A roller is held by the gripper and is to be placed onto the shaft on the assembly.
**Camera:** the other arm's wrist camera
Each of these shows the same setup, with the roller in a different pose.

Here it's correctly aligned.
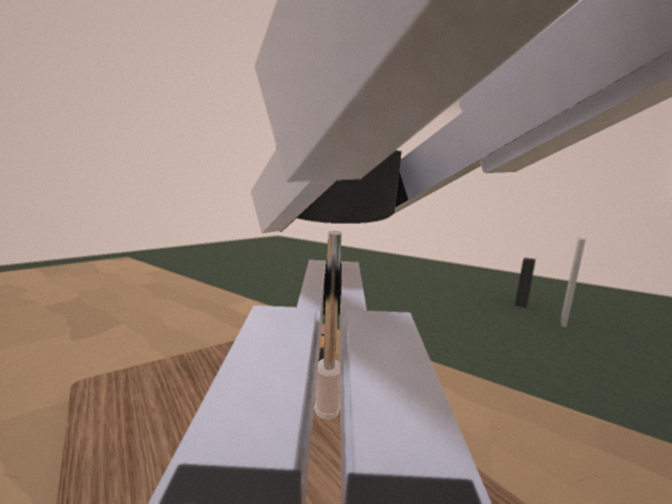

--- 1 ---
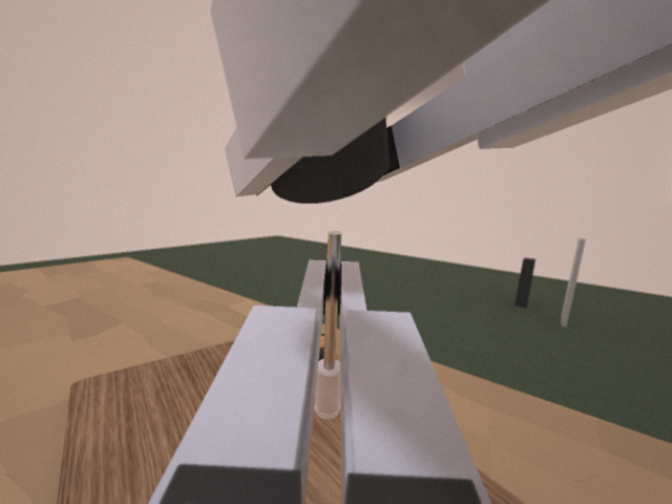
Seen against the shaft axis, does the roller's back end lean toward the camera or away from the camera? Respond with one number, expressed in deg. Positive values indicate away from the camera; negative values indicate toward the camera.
-20.1

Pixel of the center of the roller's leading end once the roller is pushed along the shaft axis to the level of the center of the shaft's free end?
(327, 231)

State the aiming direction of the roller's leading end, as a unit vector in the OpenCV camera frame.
[0.20, 0.74, 0.65]

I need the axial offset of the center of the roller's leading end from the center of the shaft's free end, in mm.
23 mm

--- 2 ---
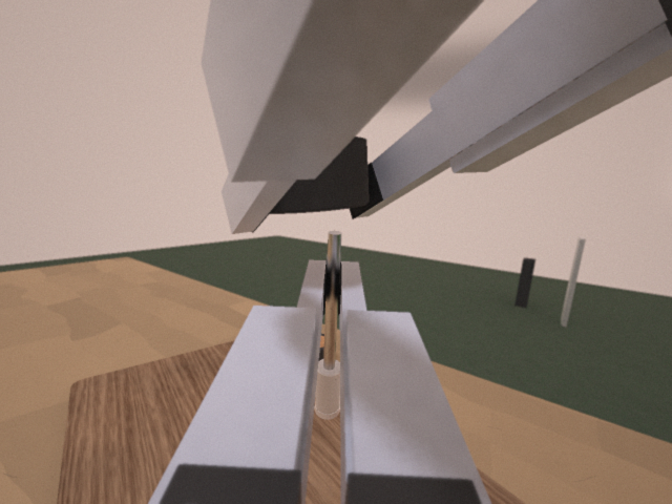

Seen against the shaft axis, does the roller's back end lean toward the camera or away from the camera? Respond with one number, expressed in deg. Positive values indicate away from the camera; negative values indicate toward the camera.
7.1

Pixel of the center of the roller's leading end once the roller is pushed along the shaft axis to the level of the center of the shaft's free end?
(310, 232)

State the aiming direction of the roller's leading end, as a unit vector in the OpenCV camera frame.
[0.07, 0.97, 0.25]

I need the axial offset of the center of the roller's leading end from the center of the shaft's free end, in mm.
10 mm

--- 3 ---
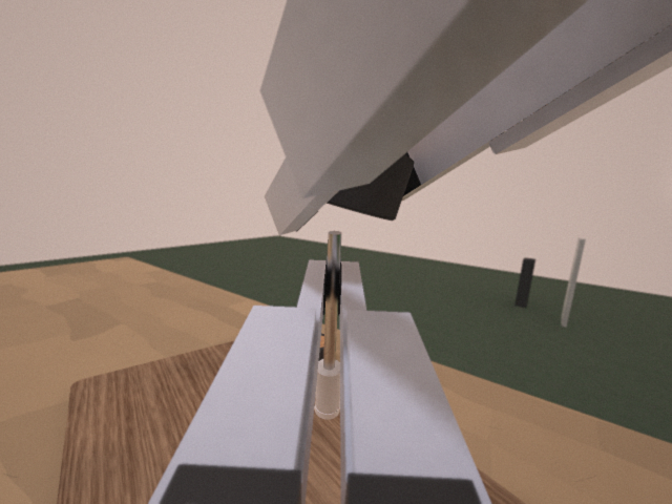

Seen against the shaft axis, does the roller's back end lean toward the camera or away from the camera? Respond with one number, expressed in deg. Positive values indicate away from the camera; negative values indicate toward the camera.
9.0

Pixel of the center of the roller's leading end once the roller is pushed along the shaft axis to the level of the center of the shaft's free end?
(339, 230)

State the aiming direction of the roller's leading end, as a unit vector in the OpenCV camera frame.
[-0.28, 0.94, 0.21]

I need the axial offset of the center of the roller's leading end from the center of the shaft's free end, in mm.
10 mm

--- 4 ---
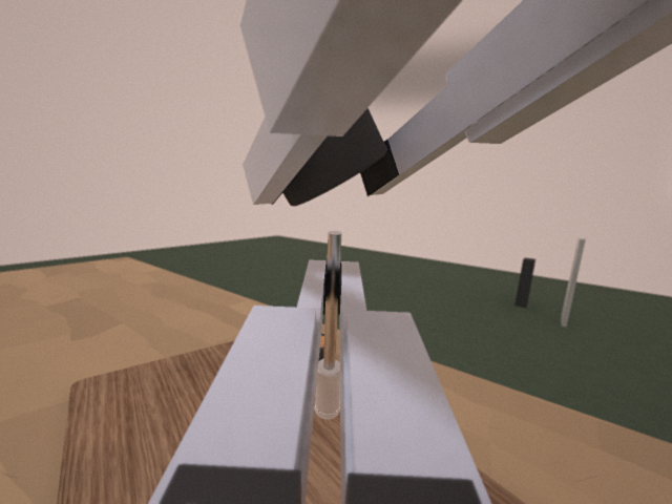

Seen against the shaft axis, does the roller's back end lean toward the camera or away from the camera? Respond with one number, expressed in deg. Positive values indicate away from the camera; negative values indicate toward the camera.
0.3

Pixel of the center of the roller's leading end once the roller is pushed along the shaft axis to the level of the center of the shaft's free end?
(335, 225)

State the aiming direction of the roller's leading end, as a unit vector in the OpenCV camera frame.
[0.49, 0.82, 0.30]

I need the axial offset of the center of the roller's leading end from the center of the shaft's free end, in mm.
19 mm

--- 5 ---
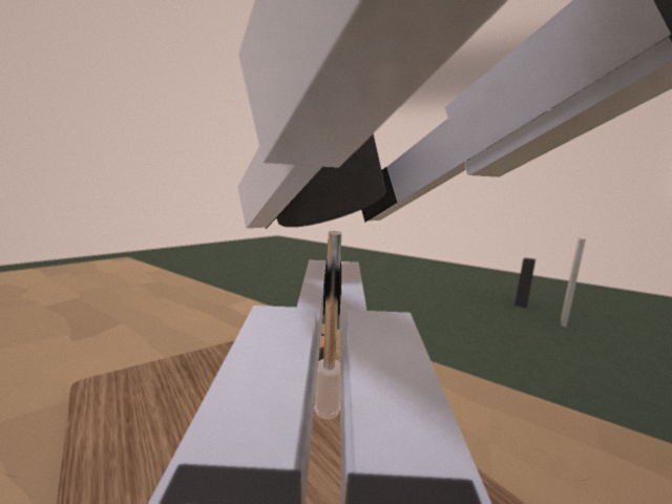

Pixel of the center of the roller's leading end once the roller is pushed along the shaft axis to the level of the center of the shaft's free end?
(330, 229)

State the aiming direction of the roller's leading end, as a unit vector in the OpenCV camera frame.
[0.28, 0.89, 0.35]

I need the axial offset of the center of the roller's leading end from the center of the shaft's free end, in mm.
9 mm

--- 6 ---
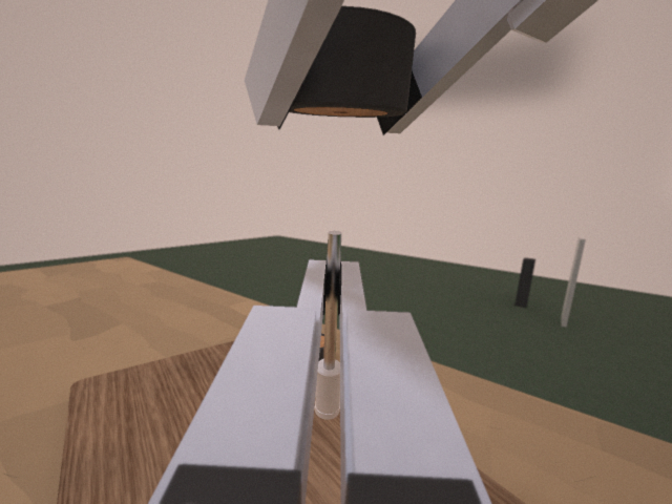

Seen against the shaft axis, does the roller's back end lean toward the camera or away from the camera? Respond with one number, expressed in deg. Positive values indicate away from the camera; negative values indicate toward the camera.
0.0

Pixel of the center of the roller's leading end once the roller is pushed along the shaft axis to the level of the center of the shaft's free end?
(335, 232)

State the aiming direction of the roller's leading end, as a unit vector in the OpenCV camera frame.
[-0.04, 0.93, 0.37]

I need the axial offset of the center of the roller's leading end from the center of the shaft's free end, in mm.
43 mm

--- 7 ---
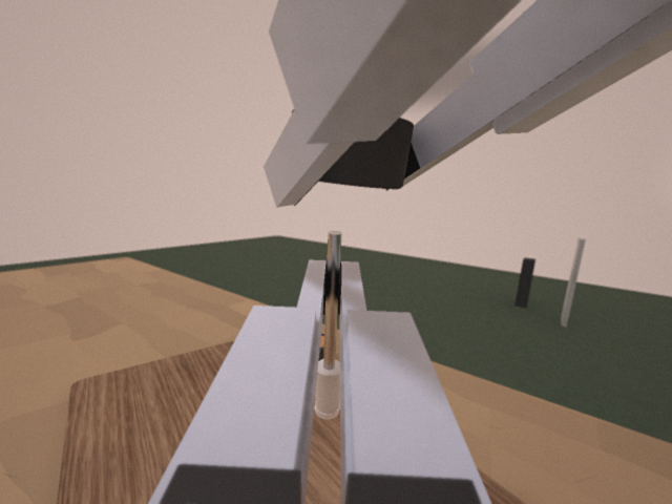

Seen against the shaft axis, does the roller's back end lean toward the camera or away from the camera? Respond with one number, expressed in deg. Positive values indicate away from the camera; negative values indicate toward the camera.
4.1

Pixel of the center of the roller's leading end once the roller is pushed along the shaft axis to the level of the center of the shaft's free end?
(342, 229)

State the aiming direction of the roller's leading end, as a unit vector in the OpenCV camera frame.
[-0.11, 0.95, 0.30]

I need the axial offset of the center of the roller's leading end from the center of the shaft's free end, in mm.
19 mm
